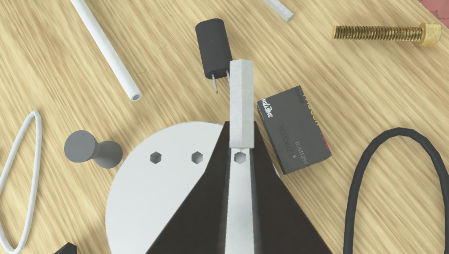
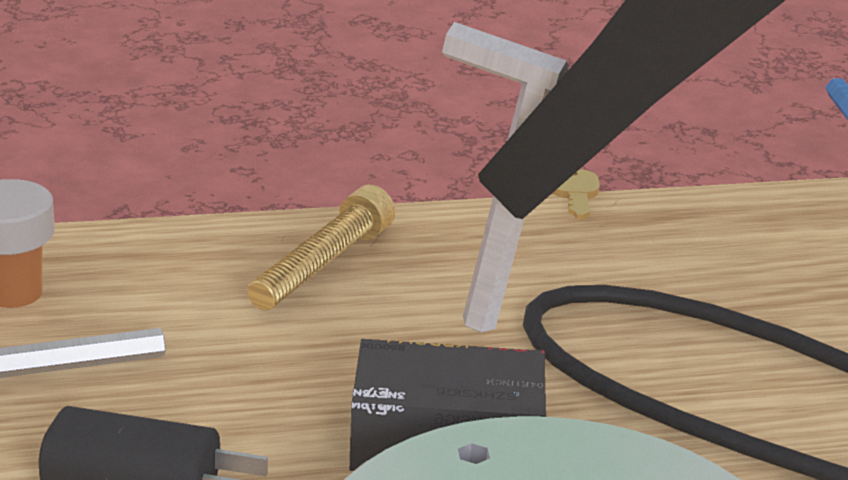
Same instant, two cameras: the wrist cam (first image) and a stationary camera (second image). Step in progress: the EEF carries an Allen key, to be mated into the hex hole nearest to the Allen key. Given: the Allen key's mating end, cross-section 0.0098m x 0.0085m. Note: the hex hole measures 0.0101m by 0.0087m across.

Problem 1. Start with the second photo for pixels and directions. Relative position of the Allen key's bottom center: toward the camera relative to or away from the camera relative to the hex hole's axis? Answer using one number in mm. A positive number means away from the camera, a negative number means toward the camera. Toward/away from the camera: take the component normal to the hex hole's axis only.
3.8
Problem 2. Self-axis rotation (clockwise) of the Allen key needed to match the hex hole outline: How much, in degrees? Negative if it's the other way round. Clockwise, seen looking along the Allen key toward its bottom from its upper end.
0
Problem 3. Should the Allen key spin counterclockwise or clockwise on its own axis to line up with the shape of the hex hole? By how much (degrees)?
0 degrees
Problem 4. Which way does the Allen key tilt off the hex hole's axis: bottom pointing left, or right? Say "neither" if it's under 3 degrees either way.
Left
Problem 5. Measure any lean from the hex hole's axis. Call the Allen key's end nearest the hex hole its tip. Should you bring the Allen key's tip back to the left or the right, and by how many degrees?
The right, 9°
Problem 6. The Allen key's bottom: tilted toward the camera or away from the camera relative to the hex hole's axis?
Toward
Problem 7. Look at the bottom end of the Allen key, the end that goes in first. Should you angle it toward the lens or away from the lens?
away
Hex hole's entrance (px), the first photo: (240, 157)
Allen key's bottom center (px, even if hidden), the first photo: (239, 144)
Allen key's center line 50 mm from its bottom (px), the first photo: (240, 138)
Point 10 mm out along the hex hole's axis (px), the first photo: (238, 155)
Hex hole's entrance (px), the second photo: (473, 453)
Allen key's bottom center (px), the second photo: (478, 324)
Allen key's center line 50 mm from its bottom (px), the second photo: (520, 162)
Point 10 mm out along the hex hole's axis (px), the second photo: (476, 424)
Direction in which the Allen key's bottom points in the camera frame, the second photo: [-0.21, 0.87, 0.44]
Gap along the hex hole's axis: 41.0 mm
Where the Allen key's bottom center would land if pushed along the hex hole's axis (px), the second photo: (468, 445)
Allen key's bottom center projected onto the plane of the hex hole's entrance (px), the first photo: (244, 153)
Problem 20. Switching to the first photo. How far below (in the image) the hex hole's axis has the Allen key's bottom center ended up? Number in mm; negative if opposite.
-2.7
